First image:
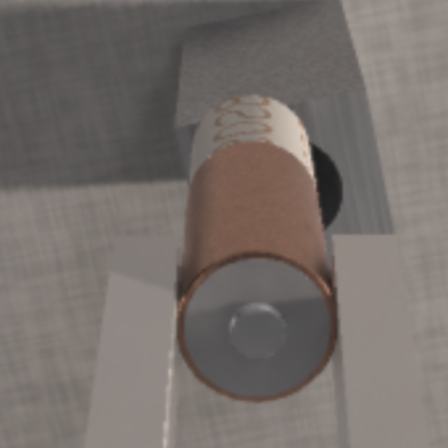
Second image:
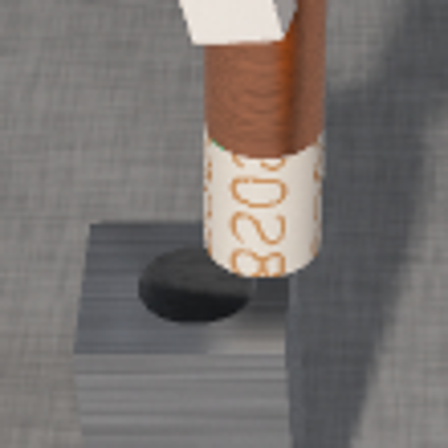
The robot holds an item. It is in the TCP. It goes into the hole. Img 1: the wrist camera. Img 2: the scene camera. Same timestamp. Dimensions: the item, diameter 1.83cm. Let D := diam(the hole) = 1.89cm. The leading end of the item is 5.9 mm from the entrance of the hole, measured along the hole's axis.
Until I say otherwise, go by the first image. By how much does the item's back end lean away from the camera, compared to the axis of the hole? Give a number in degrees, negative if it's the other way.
-3.4
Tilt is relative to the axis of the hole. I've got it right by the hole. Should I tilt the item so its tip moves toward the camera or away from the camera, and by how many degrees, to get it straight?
Tip toward the camera, 3.4°
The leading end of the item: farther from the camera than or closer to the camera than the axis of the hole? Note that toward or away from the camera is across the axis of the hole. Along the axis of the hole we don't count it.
Closer
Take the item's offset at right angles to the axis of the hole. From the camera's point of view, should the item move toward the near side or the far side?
Toward the far side.
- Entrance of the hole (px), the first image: (284, 192)
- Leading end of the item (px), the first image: (250, 150)
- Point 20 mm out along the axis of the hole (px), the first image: (289, 245)
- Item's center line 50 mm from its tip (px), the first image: (255, 276)
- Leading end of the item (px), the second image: (262, 240)
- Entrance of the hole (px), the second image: (197, 284)
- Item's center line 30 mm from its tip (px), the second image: (264, 91)
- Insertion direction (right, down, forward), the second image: [0.07, 0.77, 0.64]
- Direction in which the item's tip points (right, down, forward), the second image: [0.02, 0.76, 0.65]
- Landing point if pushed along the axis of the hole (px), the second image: (264, 268)
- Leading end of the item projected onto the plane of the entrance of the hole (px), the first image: (250, 137)
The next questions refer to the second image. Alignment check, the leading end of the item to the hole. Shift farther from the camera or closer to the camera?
Closer
